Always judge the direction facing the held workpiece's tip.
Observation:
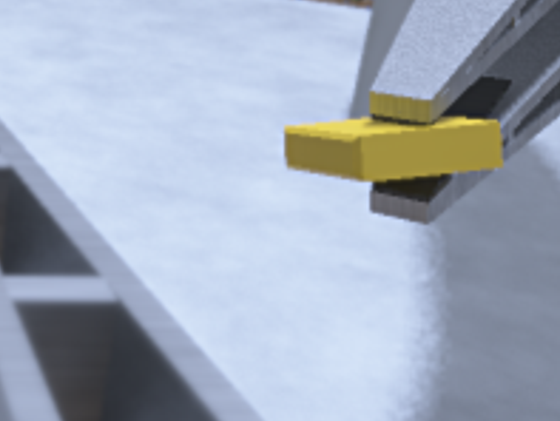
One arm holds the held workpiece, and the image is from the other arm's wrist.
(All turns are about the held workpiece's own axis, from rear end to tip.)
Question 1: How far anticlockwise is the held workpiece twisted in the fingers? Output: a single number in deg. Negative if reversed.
18.6
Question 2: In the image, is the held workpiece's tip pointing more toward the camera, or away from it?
toward
